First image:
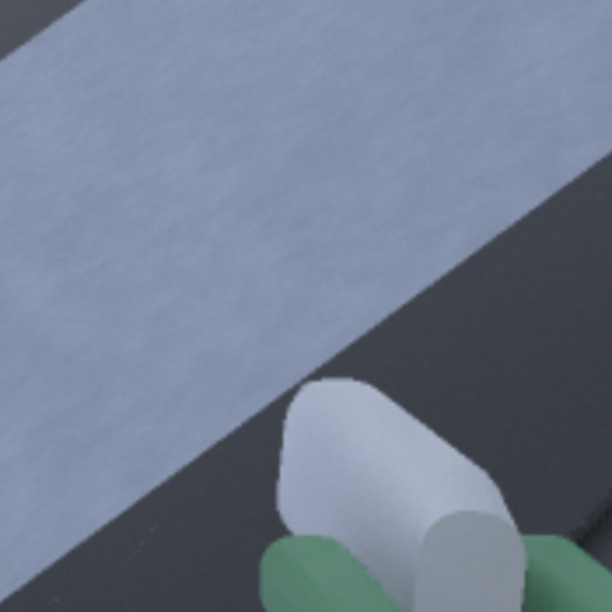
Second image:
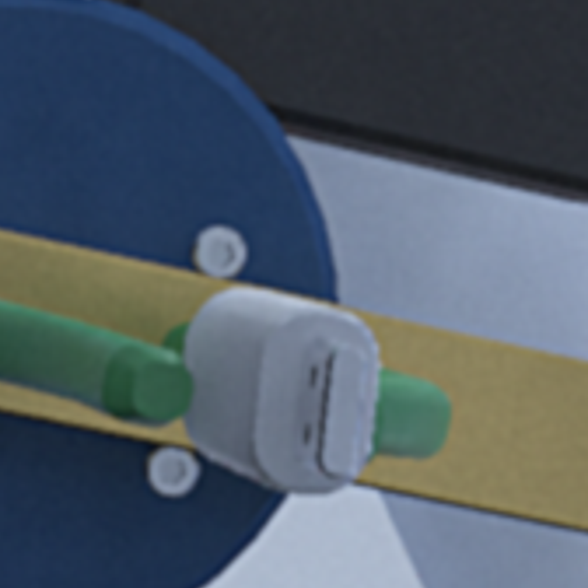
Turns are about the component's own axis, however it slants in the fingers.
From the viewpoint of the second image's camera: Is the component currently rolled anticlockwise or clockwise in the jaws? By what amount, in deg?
Anticlockwise, 6°
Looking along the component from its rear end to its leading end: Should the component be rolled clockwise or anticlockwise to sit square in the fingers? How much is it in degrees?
Anticlockwise, 6°
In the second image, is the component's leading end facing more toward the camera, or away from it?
Toward
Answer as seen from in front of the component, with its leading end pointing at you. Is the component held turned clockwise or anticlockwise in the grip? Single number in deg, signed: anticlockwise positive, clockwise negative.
6
